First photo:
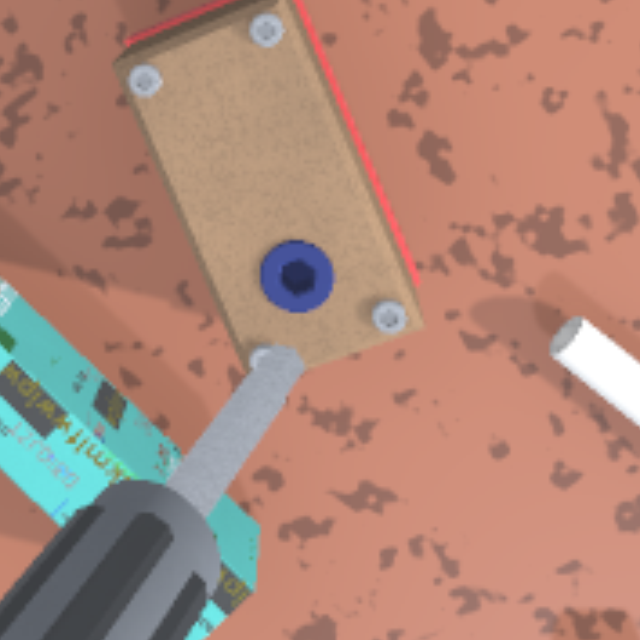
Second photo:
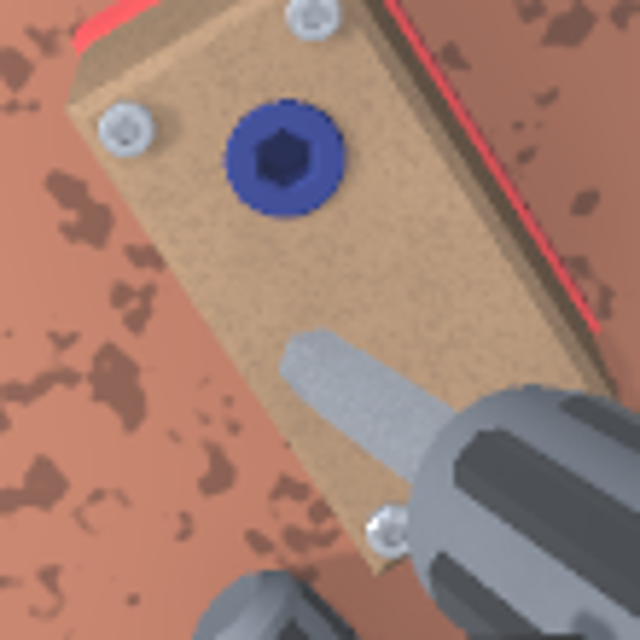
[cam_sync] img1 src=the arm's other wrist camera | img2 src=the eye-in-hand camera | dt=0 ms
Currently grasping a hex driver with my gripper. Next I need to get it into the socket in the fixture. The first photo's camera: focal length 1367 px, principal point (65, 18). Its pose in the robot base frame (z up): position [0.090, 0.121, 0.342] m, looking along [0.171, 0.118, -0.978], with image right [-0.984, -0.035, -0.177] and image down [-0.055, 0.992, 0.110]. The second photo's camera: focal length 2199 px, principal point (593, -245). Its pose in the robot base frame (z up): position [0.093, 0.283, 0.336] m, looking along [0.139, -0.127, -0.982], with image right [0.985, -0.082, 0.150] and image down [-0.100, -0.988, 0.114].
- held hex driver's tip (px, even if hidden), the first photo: (285, 362)
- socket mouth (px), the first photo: (296, 277)
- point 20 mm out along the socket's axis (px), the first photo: (295, 309)
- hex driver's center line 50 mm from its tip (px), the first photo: (163, 531)
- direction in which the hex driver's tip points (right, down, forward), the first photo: [0.45, -0.21, 0.87]
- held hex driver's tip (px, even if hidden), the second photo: (310, 361)
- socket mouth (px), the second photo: (285, 161)
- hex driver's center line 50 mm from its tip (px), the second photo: (503, 496)
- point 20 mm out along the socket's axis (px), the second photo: (288, 213)
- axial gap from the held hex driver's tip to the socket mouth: 56 mm
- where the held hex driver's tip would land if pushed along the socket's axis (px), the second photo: (299, 184)
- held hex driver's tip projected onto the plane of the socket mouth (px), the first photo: (290, 261)

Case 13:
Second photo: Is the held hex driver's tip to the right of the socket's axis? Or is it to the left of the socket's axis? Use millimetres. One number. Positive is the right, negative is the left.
2

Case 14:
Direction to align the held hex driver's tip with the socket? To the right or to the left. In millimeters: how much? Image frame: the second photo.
left, 2 mm

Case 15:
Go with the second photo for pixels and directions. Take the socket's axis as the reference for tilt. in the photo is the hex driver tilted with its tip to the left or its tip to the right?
left

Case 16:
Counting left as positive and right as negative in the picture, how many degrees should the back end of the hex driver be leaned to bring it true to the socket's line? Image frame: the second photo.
16°

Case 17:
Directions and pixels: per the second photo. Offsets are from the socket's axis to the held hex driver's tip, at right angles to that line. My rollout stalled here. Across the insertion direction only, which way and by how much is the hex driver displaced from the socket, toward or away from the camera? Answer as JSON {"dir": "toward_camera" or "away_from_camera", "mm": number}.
{"dir": "away_from_camera", "mm": 3}

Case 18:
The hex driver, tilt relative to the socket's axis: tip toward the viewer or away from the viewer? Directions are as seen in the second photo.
away

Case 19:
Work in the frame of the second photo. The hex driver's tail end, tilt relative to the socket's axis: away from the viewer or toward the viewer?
toward
